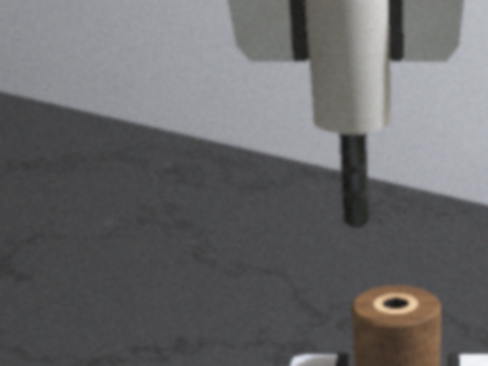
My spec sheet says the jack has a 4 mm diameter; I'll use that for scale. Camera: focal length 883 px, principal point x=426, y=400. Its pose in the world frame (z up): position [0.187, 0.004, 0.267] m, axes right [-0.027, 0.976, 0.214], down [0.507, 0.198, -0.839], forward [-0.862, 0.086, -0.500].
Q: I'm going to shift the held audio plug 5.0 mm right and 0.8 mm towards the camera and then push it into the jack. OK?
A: Not yet. Swing the held audio plug's back end 4 deg away from the camera, pivoting on its leading end. Then make that move, and guide it straight in.
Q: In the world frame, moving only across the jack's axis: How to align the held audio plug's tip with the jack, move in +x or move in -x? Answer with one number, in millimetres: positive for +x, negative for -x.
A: 0.3
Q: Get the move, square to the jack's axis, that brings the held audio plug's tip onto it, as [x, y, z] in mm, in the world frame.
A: [0.3, 4.9, 1.1]
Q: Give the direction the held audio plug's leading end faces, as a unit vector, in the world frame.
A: [-0.11, 0.20, -0.97]
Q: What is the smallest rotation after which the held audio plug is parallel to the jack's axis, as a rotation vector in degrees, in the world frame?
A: [1, -4, -1]
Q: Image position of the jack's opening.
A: x=395, y=303
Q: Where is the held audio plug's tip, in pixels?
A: x=356, y=223
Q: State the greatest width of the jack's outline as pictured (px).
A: 28 px
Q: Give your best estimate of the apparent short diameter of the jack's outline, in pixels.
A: 12 px
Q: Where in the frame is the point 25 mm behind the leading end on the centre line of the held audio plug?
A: x=348, y=27
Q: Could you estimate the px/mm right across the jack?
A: 7.1
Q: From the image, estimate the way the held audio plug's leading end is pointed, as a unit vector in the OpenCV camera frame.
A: [-0.01, 0.80, 0.60]
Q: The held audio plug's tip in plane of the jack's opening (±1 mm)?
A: no
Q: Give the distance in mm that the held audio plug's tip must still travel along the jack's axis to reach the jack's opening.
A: 11.6 mm
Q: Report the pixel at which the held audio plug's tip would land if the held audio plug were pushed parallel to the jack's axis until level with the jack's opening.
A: x=360, y=302
